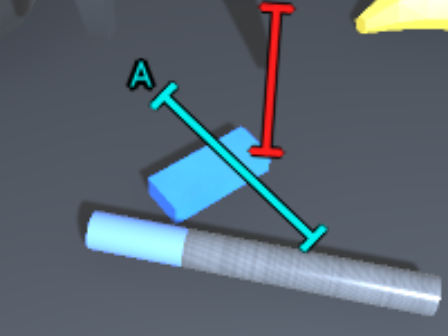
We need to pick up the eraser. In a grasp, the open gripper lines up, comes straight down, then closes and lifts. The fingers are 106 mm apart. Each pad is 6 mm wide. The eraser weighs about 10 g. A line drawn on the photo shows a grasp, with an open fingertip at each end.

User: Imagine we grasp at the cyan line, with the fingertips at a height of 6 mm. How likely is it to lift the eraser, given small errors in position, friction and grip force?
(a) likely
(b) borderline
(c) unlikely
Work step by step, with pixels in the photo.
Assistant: Open fingertips: (163, 95) and (313, 238)
Way in: clear.
The fingers overlap it by 6 mm from their tips.
Width at the pads: 20 mm
Once gripped, the pads press on it head-on.
Weight: about 10 g
Center of mass: (209, 174), 13 mm horizontally from the middle of where it's gripped
The pads can hold that.
Answer: a
